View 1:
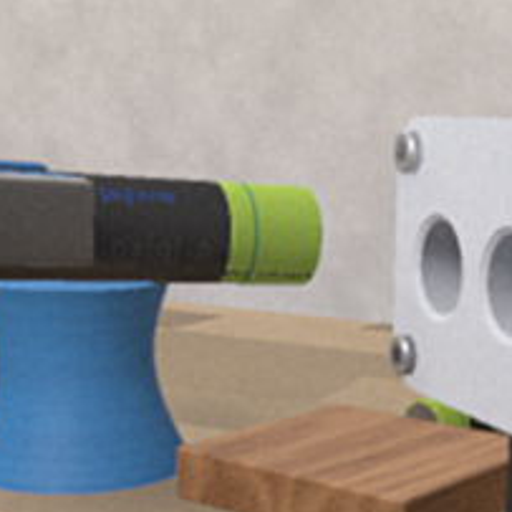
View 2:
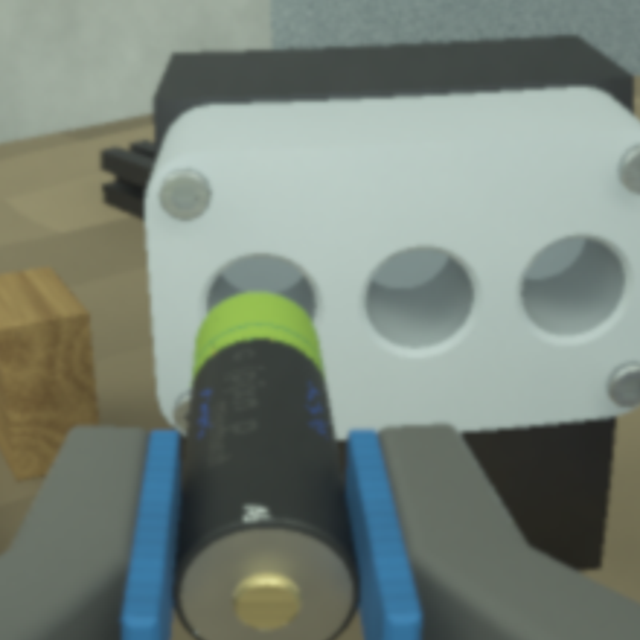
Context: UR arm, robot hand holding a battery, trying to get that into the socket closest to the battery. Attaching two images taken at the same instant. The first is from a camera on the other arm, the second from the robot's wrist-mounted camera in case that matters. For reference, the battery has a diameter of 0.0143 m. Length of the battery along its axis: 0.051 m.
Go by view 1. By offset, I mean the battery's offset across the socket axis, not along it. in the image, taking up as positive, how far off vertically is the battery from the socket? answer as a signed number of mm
+5.2 mm
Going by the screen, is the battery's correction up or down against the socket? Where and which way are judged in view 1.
The correction is down on the screen.
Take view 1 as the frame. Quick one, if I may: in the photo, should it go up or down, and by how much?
Down, 5.2 mm
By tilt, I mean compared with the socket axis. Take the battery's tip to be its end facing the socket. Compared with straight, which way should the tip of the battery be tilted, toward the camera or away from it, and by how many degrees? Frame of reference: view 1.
Toward the camera, 2°
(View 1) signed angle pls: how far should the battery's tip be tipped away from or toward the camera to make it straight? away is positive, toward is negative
-2°
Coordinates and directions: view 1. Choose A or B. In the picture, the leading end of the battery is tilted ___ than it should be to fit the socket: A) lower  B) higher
A
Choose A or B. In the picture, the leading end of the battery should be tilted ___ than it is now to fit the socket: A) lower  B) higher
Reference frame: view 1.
B
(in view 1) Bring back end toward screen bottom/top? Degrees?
Toward screen bottom, 3°
